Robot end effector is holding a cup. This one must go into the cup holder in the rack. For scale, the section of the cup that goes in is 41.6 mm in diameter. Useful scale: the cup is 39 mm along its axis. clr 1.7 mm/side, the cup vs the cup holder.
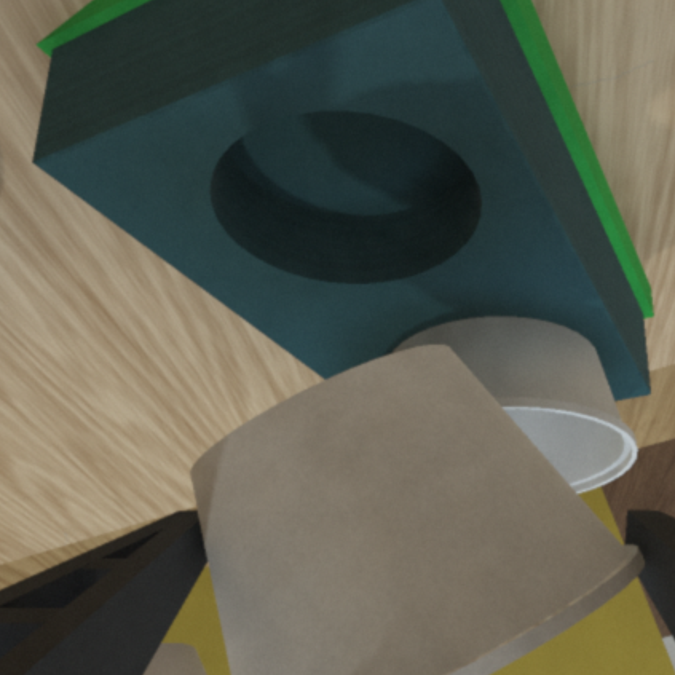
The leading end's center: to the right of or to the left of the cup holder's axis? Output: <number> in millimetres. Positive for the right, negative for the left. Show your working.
Leading end at (323, 415), cup holder at (347, 210)
Gap along the axis ≈ 39.5 mm
Pushed straight in, it lands at (332, 189)
Its miss has a component of 15.4 px to the left
Scale that way ≈ 6.13 px/mm
Offset = 15.4 / 6.13 = 2.5 mm
Answer: -2.5
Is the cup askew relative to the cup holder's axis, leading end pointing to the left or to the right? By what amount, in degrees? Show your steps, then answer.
Leading end at (323, 415)
30 mm back along its center line: (416, 600)
If it were straight, that would be at (315, 620)
The difference has a component of 101.7 px to the right
At about 7.19 px/mm, that's 101.7 / 7.19 = 14.1 mm
Its tail end leans asin(14.1 / 30) = 28° that way, so its leading end points to the left
Answer: left, 28°
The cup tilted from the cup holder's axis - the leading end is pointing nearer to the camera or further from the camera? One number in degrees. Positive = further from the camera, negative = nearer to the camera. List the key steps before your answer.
If it were straight, the cup would be seen about 67° from end-on
It's seen about 79° from end-on
Its tail end leans 79 - 67 = 12° further from the camera, so its leading end points nearer to the camera
Answer: -12
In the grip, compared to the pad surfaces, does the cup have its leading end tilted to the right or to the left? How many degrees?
left, 27°
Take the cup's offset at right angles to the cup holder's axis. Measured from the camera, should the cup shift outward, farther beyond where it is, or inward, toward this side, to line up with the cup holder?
Outward
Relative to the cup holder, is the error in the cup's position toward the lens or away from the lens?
Toward the lens
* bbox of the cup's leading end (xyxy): [190, 344, 450, 479]
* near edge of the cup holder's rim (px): (352, 111)
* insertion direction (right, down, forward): [0.00, -0.95, 0.32]
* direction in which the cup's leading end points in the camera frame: [-0.45, -0.89, 0.06]
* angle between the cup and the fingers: 73°
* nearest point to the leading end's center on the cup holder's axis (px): (340, 429)
